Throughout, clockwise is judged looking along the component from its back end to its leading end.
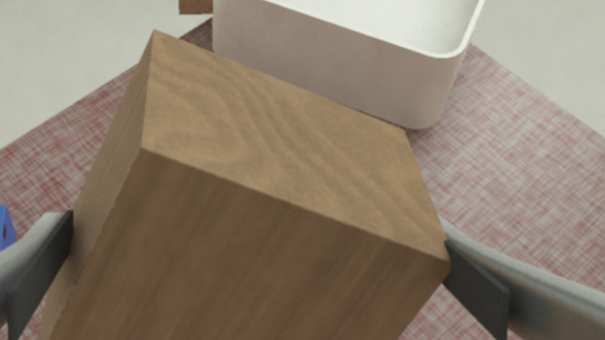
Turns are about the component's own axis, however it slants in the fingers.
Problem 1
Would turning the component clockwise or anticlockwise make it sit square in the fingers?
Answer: Anticlockwise
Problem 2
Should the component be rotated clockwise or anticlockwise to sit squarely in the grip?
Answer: Anticlockwise
